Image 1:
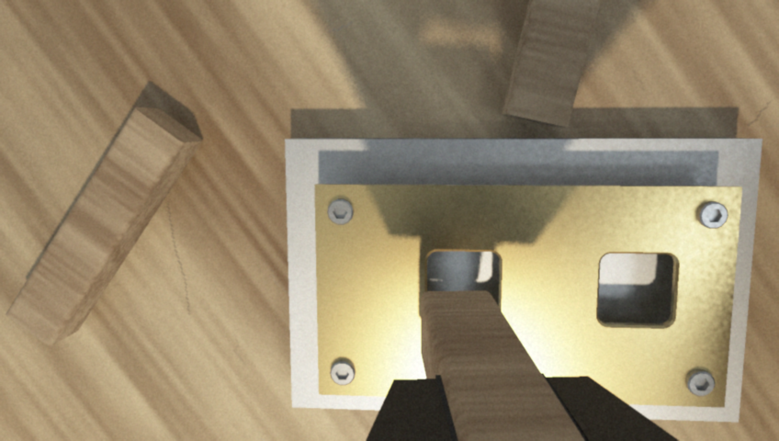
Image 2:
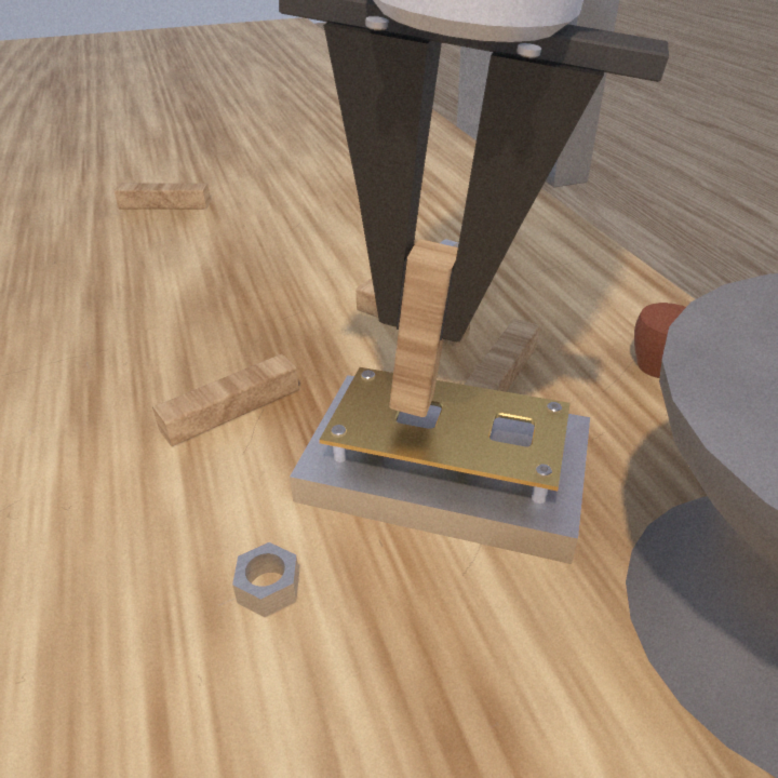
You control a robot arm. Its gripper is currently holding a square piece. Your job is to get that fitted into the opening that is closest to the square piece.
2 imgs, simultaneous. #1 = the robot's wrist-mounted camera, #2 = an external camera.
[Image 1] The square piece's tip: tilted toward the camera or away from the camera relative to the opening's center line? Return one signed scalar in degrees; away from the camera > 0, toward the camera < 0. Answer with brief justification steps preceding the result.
Tip at [455, 325]
30 mm back along its center line: [483, 394]
If it were straight, that would be at [460, 388]
The difference has a component of 8.5 px away from the camera
At about 6.45 px/mm, that's 8.5 / 6.45 = 1.3 mm
Its rear end leans asin(1.3 / 30) = 2° that way, so its tip points toward the camera
So: -2
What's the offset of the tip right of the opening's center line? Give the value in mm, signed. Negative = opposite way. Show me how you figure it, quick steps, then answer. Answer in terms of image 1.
Tip at [455, 325], opening at [463, 287]
Gap along the axis ≈ 9.3 mm
Pushed straight in, it lands at [454, 311]
Its miss has a component of 10.6 px left
Scale that way ≈ 4.84 px/mm
Offset = 10.6 / 4.84 = 2.2 mm
So: -2.2
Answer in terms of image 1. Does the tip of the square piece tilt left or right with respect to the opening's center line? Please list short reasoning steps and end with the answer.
Tip at [455, 325]
30 mm back along its center line: [483, 394]
If it were straight, that would be at [460, 388]
The difference has a component of 22.2 px right
At about 6.81 px/mm, that's 22.2 / 6.81 = 3.3 mm
Its rear end leans asin(3.3 / 30) = 6° that way, so its tip points left
So: Left
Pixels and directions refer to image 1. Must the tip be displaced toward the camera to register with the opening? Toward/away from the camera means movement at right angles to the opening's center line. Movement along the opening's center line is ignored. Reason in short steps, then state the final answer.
Image 1: tip at [455, 325], opening at [463, 287]
Image 2: tip at [411, 400], opening at [419, 412]
Let g be the gap along the axis, d the offset away from image 1's camera, and s the offset to the right in image 1
s ≈ -2.2 mm
In image 1 it looks 7.0 mm out along the axis: 0.25 g + 0.97 d + 0.03 s = 7.0
In image 2 it looks 4.1 mm out along the axis: 0.76 g - 0.64 d - 0.08 s = 4.1
Solving: g = 9.3 mm, d = 4.9 mm
So: Yes
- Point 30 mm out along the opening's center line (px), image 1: [469, 334]
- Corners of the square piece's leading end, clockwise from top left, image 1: [420, 291], [491, 290], [490, 357], [420, 359]
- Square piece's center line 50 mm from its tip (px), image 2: [429, 284]
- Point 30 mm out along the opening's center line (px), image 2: [420, 346]
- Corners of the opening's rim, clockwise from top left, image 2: [405, 396], [443, 403], [433, 428], [394, 421]
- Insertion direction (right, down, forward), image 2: [0.01, 0.78, 0.62]
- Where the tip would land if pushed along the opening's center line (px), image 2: [411, 420]
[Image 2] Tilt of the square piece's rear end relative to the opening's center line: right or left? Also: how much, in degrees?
Right, 6°
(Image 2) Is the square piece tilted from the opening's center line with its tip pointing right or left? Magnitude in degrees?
Left, 6°
